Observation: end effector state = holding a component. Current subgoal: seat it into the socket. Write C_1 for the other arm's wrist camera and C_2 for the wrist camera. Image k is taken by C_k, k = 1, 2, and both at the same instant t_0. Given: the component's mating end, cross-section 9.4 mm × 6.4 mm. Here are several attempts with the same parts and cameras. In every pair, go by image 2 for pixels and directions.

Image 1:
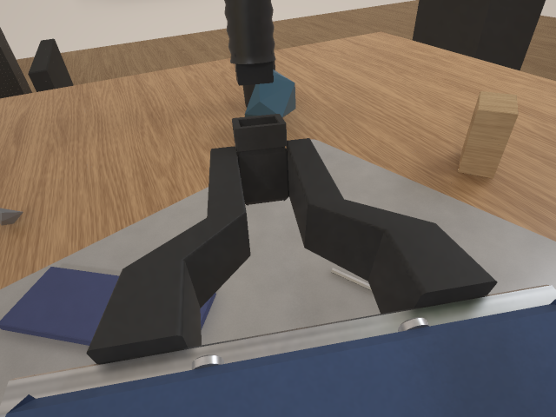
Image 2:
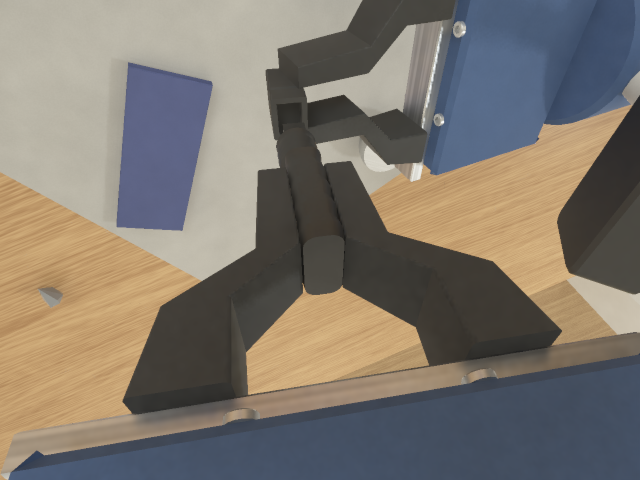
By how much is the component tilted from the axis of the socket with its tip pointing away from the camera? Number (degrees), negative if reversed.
0
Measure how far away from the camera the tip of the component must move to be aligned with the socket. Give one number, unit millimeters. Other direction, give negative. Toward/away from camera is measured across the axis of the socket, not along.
0.0
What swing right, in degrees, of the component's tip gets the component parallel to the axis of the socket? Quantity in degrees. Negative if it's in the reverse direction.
0
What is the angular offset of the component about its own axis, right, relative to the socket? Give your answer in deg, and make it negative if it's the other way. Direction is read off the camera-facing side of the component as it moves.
0
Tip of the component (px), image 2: (294, 136)
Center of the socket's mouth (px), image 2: (290, 119)
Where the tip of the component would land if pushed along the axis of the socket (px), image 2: (290, 119)
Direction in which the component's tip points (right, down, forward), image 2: [-0.16, -0.70, 0.69]

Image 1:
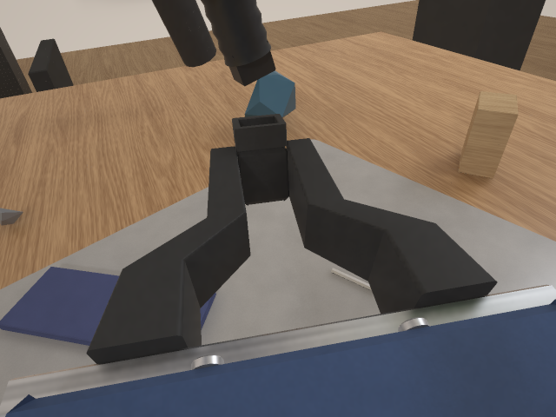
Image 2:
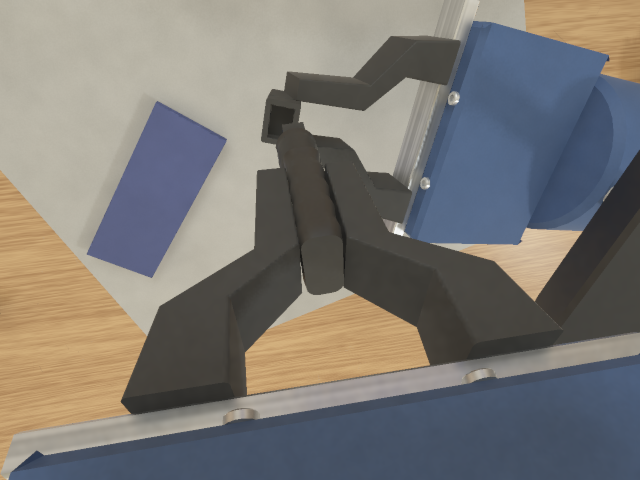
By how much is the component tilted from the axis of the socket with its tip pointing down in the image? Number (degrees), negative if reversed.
-18
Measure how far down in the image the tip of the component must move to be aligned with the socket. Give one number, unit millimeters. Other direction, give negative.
-1.2
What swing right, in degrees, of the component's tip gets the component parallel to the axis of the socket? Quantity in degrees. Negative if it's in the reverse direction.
+7
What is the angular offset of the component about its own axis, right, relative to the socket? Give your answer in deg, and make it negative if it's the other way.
-17
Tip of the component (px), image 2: (293, 136)
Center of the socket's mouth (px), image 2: (280, 123)
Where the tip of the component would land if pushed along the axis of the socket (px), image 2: (294, 127)
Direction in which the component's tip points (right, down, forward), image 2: [-0.16, -0.70, 0.69]

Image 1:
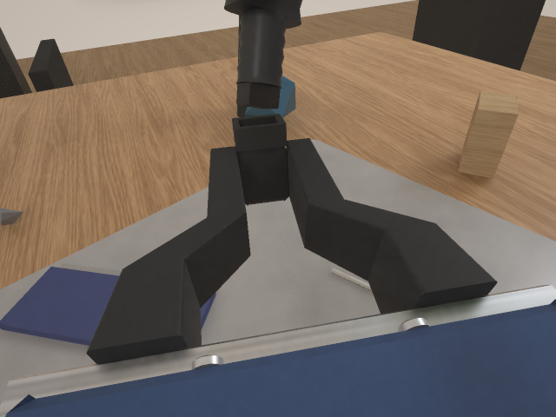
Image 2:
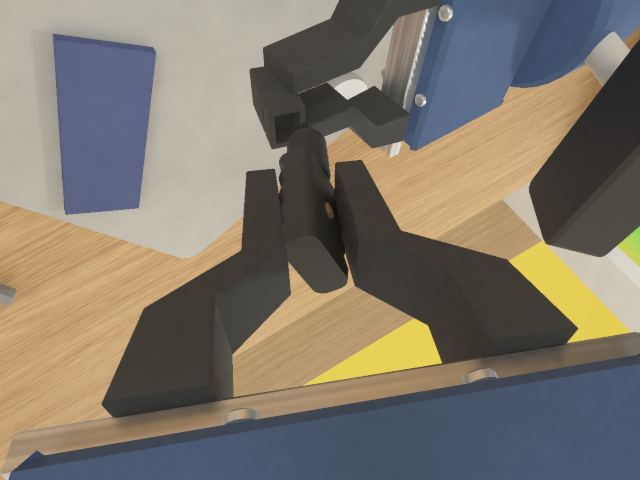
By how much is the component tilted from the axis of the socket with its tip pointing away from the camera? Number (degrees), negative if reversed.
+16
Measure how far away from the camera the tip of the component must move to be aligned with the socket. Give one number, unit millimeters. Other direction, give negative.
-1.7
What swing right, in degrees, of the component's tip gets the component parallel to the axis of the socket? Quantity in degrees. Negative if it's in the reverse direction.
-12
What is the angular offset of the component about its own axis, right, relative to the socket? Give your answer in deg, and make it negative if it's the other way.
-27
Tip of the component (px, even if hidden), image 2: (305, 136)
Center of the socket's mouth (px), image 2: (287, 128)
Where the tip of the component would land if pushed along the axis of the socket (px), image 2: (300, 126)
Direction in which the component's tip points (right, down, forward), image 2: [-0.06, -0.70, 0.71]

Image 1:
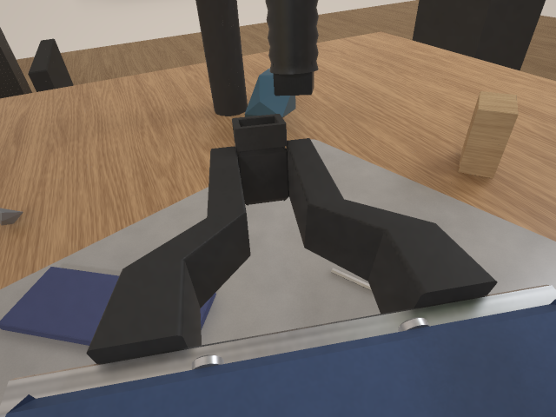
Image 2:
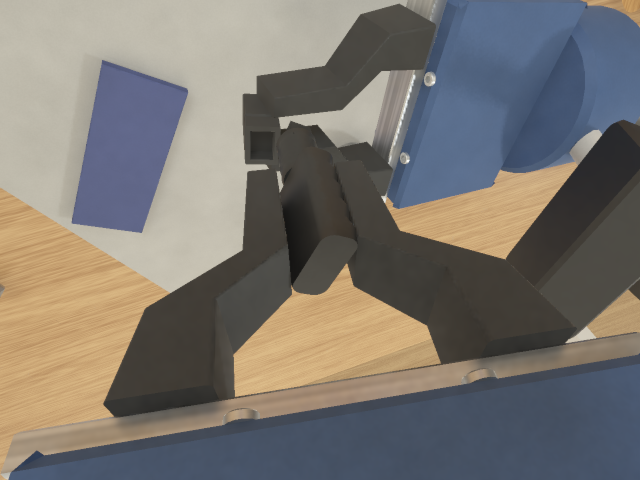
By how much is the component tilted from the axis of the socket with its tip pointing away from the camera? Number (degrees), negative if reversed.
0
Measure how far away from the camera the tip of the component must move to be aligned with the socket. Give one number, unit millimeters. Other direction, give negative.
+7.1
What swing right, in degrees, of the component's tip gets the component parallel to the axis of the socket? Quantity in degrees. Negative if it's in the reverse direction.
0
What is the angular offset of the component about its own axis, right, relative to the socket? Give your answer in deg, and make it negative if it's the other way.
+19
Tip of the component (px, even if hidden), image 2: (294, 136)
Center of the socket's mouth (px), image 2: (262, 146)
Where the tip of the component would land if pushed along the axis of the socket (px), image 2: (290, 122)
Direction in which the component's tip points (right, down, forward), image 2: [-0.16, -0.70, 0.69]

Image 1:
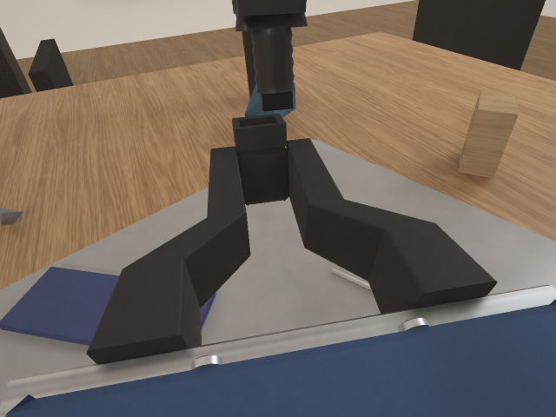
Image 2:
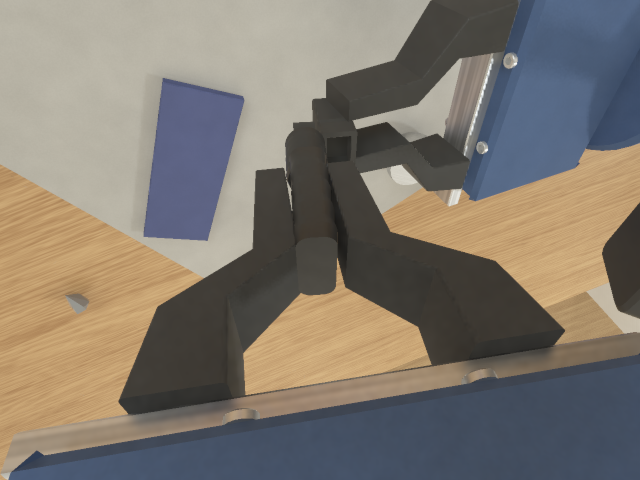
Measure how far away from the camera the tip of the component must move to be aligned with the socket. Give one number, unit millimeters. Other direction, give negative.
+9.3
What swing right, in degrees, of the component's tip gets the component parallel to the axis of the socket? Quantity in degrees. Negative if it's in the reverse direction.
-3
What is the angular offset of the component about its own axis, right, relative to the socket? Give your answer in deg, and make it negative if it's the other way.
0
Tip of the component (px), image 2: (304, 135)
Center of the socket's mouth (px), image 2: (338, 152)
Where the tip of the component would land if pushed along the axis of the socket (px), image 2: (304, 134)
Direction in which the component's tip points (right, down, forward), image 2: [-0.08, -0.72, 0.69]

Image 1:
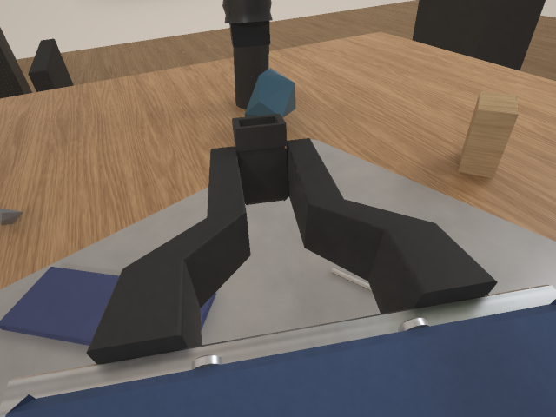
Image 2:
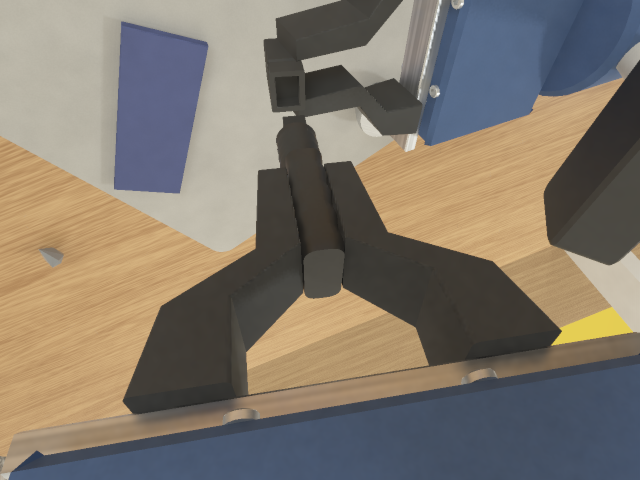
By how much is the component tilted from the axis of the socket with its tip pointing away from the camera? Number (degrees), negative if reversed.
0
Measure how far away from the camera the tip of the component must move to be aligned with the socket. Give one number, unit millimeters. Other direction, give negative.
-0.1
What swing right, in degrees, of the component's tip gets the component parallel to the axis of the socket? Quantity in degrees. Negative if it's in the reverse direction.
0
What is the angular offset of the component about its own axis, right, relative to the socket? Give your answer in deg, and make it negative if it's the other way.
0
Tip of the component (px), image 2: (293, 128)
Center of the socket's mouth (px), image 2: (287, 92)
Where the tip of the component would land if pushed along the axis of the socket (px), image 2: (286, 92)
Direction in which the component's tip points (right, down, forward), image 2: [-0.16, -0.77, 0.61]
